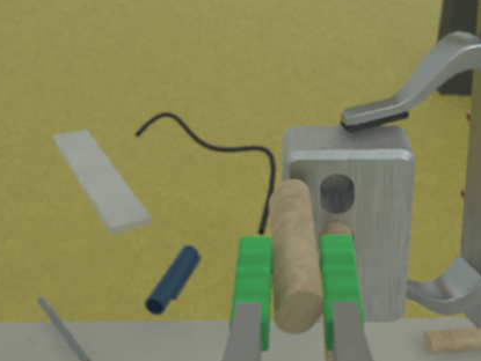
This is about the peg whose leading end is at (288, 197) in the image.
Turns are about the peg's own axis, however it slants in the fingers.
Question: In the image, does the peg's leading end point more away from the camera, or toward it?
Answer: Away
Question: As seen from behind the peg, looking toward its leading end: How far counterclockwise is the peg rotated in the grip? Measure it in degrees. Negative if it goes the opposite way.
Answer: -31
